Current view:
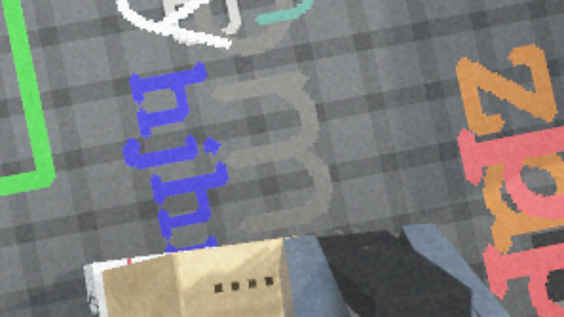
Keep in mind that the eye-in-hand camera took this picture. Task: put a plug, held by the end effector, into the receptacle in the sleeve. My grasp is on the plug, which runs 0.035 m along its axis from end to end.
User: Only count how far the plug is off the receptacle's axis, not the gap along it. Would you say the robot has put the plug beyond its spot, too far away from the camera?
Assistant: Yes

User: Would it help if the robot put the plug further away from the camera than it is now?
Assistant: No

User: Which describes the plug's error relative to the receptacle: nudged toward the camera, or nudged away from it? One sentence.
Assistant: It's nudged away from the camera.

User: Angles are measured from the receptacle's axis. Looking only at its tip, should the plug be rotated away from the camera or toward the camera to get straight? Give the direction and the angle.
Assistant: Toward the camera, 12°

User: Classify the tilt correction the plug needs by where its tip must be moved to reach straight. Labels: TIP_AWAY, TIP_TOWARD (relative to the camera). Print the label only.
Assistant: TIP_TOWARD

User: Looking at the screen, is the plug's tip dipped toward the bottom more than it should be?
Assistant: No

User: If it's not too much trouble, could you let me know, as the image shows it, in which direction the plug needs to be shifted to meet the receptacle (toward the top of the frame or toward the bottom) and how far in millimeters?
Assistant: Toward the bottom of the frame, 4.9 mm

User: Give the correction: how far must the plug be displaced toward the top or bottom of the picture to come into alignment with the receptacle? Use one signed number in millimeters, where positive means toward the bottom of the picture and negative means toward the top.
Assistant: +4.9 mm

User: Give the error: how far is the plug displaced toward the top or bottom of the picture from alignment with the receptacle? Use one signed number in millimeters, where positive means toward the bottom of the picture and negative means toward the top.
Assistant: -4.9 mm
